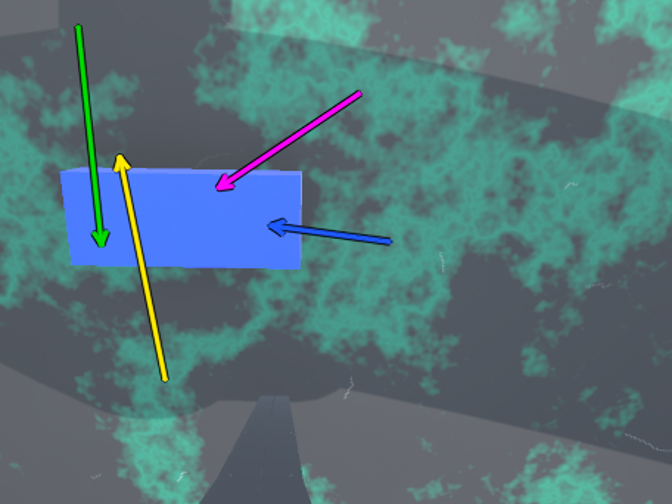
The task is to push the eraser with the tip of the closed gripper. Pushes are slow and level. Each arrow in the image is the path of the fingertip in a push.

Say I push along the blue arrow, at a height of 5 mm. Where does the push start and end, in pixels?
From (389, 241) to (271, 225)

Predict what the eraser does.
It slides along with almost no turn.
